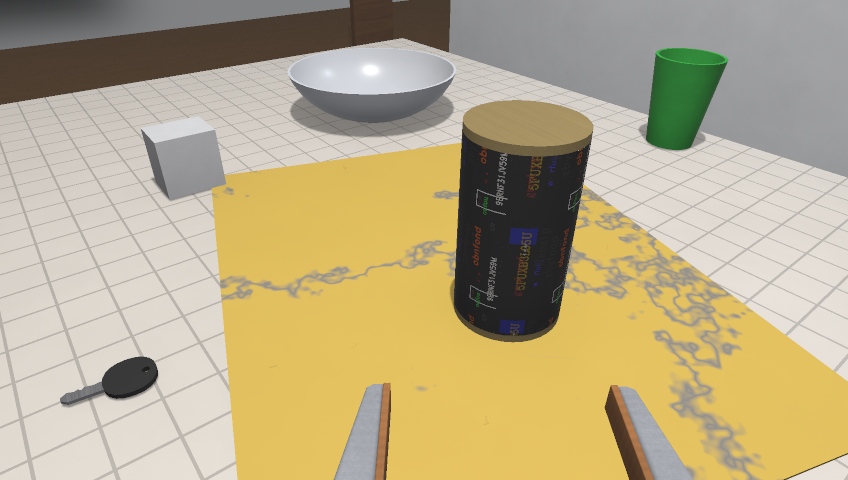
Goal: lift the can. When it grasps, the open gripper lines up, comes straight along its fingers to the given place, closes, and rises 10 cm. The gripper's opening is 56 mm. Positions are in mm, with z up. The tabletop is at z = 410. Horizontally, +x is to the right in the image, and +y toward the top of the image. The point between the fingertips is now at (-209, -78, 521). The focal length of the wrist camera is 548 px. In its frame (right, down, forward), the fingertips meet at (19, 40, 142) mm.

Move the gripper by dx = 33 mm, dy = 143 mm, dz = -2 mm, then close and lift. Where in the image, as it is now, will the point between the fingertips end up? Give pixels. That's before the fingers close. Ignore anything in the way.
(533, 167)

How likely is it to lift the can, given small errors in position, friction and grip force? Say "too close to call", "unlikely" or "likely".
unlikely
